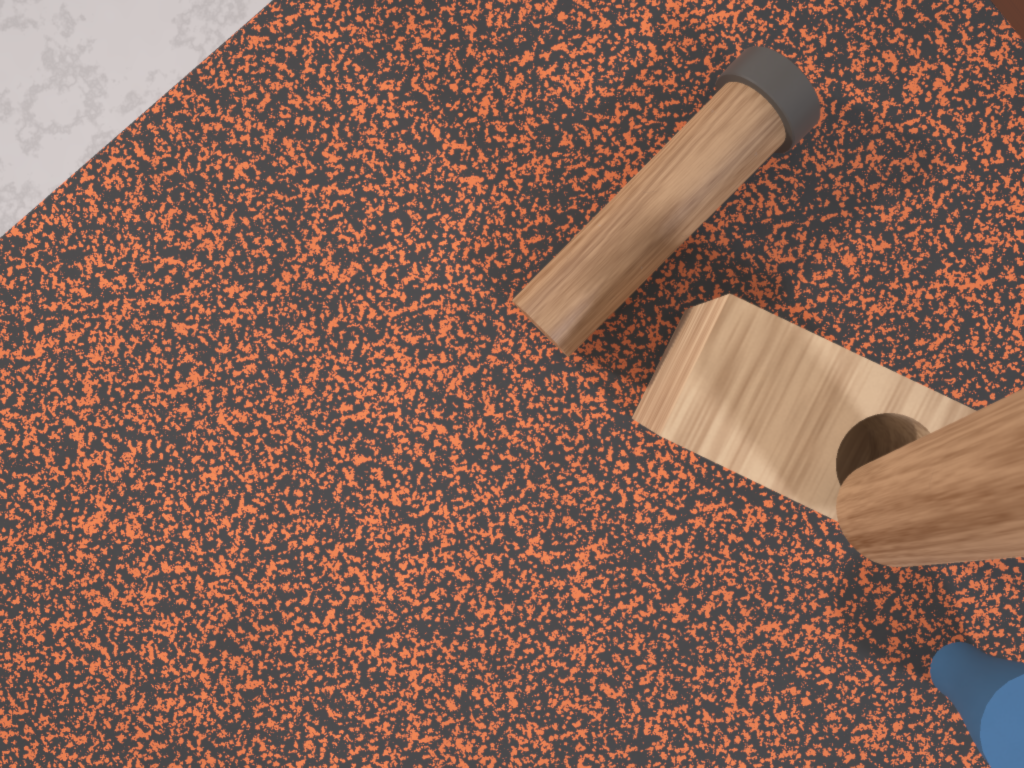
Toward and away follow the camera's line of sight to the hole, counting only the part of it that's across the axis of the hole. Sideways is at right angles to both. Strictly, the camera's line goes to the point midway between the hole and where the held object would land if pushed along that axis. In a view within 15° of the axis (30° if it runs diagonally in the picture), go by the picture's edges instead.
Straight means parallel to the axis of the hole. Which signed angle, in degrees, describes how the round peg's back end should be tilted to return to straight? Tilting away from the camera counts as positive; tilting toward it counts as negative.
+11°
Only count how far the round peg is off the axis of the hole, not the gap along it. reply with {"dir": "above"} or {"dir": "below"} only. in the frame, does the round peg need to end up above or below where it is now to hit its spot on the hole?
{"dir": "above"}
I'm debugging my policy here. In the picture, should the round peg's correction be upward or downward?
Upward
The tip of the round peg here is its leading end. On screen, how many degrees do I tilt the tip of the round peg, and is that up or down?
16°, up
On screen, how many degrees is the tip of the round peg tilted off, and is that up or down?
16°, down
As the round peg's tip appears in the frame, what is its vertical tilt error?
Tip tilted down
